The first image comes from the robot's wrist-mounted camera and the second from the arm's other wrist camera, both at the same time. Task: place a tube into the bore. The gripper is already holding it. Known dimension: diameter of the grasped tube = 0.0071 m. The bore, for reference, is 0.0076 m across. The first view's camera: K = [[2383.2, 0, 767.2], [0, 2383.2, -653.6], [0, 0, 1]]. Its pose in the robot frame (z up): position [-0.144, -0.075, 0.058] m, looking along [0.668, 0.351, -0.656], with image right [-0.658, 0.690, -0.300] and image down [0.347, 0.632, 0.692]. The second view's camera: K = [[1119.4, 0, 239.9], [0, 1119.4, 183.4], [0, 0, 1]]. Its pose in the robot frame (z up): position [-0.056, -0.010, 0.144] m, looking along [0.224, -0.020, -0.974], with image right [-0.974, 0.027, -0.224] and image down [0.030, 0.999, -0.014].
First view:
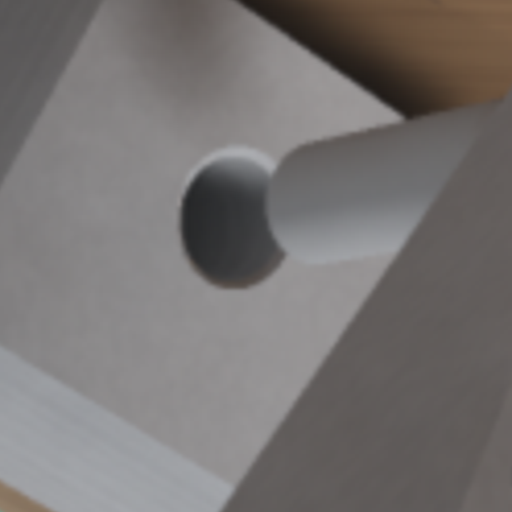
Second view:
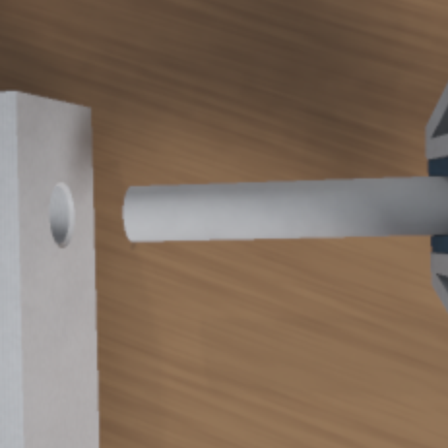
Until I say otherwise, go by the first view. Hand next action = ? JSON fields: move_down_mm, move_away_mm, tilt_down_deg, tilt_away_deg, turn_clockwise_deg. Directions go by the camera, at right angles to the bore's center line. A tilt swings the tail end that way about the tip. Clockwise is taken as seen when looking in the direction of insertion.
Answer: {"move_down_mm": -0.1, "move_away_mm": 0.0, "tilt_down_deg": 0, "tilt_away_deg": 0, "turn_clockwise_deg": 0}
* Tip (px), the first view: [317, 202]
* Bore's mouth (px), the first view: [237, 217]
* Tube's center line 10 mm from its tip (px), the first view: [408, 184]
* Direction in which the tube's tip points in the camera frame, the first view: [-0.66, 0.35, 0.67]
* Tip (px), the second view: [132, 213]
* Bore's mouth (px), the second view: [62, 215]
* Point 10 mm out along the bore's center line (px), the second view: [135, 213]
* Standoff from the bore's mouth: 9.6 mm
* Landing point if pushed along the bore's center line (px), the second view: [62, 215]
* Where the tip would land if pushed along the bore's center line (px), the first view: [237, 218]
